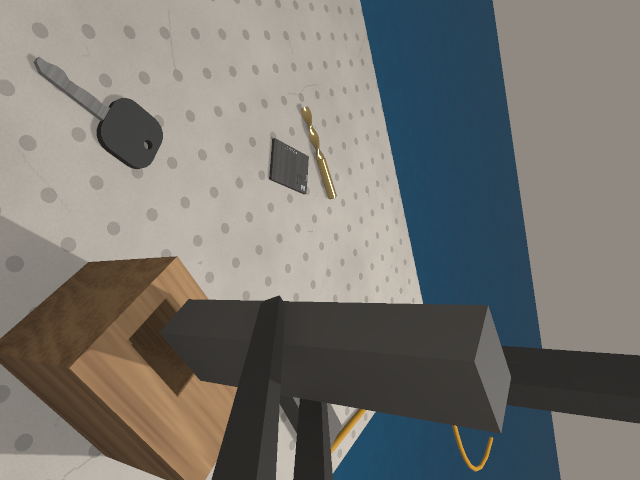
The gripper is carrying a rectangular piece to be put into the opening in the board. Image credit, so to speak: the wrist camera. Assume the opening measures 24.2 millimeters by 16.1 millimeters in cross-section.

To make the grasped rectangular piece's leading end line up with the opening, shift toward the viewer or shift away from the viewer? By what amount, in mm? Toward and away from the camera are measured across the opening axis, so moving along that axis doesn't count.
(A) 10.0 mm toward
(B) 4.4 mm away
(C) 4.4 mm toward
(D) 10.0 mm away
C

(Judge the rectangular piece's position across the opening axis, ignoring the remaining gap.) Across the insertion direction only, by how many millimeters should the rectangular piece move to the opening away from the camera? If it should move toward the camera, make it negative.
-4.4 mm

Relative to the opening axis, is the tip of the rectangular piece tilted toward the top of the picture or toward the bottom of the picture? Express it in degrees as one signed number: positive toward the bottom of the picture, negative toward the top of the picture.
0.0

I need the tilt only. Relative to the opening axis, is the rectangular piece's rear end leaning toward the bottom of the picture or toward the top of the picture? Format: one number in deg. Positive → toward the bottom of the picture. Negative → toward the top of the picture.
0.0

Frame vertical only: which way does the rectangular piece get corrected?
Toward the bottom

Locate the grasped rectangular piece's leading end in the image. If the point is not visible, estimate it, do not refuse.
x=194, y=340

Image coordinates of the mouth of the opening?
x=172, y=347

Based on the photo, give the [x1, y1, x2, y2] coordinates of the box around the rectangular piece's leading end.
[159, 299, 224, 380]

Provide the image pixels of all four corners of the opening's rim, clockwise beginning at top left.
x=166, y=298, x=209, y=353, x=177, y=395, x=128, y=340

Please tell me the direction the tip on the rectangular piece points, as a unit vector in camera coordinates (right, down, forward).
[-0.81, 0.06, 0.58]

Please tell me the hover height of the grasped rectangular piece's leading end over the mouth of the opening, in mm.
3.9 mm

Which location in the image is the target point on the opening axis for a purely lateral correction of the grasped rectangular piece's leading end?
x=180, y=348

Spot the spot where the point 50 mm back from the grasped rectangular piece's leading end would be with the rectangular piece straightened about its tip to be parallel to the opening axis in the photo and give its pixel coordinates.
x=333, y=354

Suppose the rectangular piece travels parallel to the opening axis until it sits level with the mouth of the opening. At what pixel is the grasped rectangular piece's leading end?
x=185, y=339
